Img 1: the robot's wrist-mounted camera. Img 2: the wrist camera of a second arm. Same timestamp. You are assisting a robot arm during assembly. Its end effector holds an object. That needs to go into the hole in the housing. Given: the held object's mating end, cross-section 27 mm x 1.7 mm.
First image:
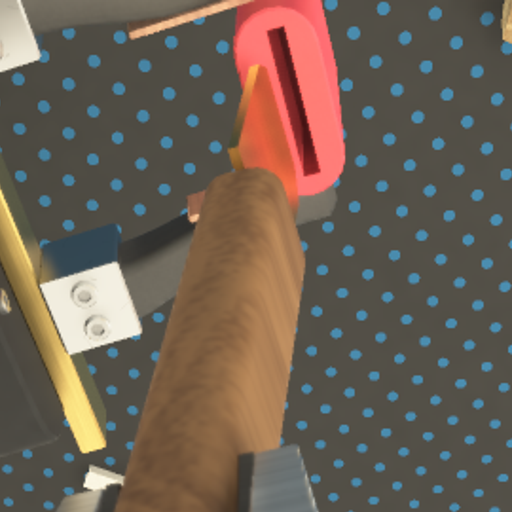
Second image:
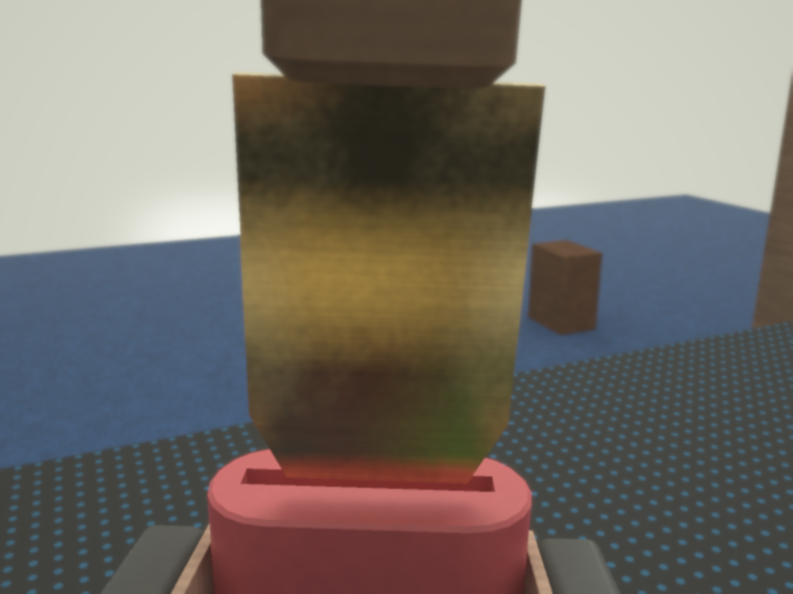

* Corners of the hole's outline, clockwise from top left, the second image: [246, 468], [492, 476], [495, 492], [240, 484]
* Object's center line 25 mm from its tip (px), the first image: [266, 178]
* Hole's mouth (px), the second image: [368, 480]
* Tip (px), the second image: [377, 477]

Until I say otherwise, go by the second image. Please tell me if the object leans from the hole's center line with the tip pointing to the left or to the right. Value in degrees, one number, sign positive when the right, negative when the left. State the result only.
-1
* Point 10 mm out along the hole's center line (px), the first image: [294, 124]
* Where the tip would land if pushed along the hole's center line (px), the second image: [376, 496]

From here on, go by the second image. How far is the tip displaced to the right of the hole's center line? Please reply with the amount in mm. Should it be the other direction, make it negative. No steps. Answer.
1.0
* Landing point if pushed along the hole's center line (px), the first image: [279, 114]

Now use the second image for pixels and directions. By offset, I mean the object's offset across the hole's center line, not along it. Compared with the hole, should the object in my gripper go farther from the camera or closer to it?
It should go farther from the camera.
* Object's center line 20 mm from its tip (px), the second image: [382, 310]
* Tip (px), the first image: [279, 118]
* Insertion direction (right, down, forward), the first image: [0.02, -0.63, 0.78]
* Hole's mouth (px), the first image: [294, 104]

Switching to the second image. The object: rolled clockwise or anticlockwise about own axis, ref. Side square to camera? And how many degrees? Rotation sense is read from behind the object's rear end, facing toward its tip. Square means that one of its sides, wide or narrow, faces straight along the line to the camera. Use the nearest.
1° clockwise

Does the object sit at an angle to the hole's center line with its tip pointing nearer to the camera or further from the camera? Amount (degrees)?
5° further

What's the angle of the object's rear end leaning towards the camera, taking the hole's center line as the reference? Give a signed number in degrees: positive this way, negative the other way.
5
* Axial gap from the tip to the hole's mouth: 2.3 mm
